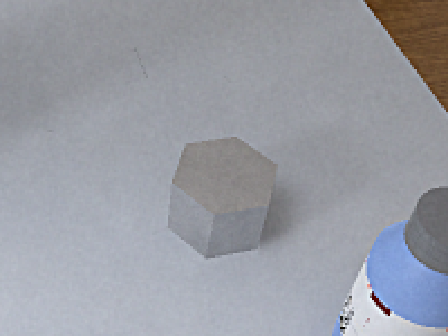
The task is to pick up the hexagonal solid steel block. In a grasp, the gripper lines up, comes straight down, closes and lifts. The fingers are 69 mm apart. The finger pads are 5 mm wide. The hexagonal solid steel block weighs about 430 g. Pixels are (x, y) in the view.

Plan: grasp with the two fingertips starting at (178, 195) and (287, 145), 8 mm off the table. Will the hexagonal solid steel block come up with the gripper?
No.
